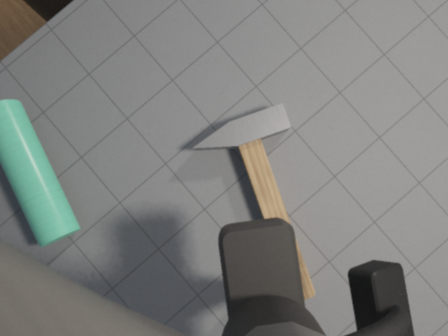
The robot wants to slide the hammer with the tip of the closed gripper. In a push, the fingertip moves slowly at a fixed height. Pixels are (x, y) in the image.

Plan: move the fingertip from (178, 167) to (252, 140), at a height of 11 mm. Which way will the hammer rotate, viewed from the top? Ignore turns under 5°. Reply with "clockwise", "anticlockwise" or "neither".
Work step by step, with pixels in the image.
In the image, it goes mostly right.
The center of mass is at (251, 139).
The push's line passes through the center of mass.
Pushing right, through the center of mass, slides it with almost no turn.
Answer: neither
